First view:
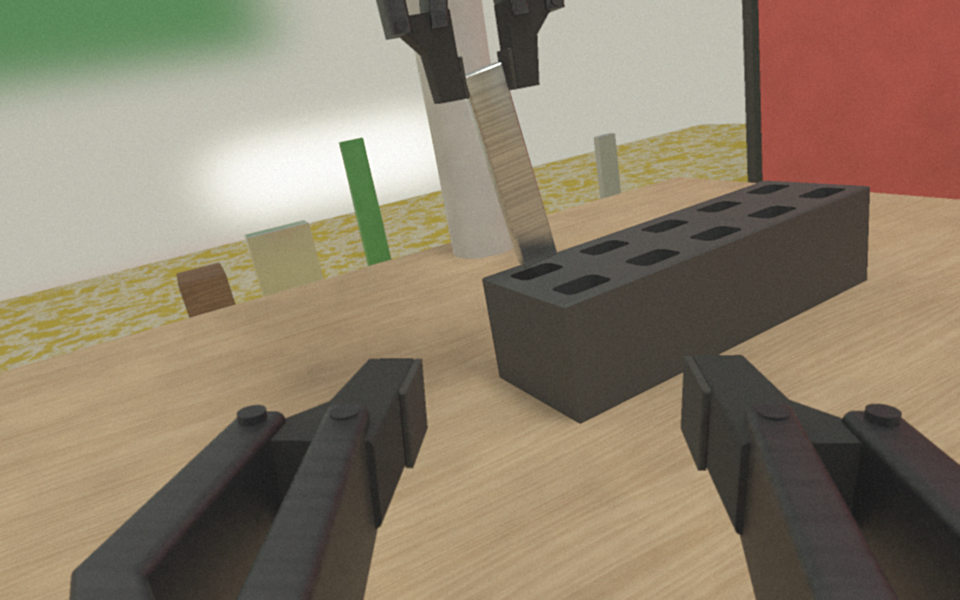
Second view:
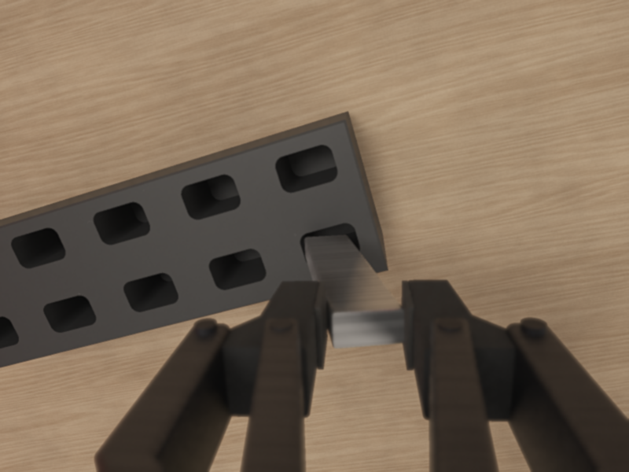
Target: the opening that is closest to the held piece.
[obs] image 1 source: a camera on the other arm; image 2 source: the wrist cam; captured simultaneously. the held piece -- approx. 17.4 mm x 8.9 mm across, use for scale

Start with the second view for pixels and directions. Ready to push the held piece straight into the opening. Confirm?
No. Tilt the held piece's back end 8.9° left and 7.4° away from the camera, pivoting on its tip. Turn it 14.5° counterclockwise, as seen from its back end. Then push it straight in.
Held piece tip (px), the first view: (537, 258)
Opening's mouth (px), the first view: (536, 271)
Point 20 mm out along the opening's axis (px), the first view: (530, 230)
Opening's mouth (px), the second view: (330, 245)
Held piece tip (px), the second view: (326, 246)
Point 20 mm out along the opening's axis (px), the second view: (327, 261)
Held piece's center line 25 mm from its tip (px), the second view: (334, 262)
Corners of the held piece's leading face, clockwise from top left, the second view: (304, 237), (347, 234), (348, 256), (305, 258)
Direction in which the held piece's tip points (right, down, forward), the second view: [-0.08, -0.20, 0.98]
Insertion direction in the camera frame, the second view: [0.09, -0.30, 0.95]
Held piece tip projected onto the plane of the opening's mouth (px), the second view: (327, 241)
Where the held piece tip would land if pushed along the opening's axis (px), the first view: (539, 271)
